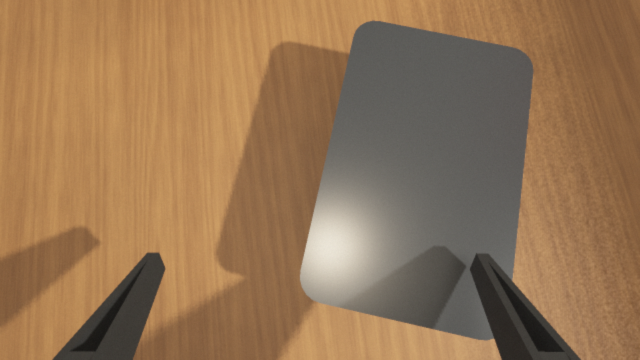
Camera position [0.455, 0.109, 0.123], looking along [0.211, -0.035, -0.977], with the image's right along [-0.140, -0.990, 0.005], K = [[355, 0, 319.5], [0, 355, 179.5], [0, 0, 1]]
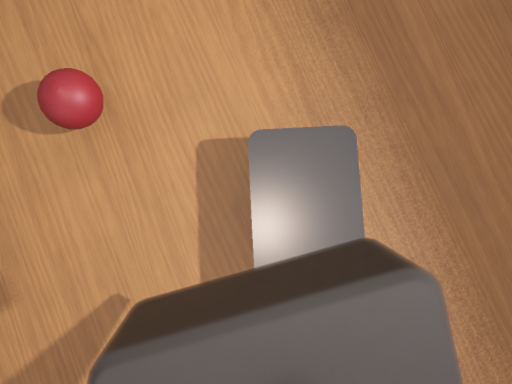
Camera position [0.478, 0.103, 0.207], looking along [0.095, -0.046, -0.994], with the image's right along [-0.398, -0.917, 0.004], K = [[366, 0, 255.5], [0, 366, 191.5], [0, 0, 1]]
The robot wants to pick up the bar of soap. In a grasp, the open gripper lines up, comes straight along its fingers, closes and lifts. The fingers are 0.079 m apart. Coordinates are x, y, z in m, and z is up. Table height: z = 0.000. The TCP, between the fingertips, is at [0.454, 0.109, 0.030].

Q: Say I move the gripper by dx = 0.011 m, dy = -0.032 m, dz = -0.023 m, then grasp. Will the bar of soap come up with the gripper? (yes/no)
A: yes
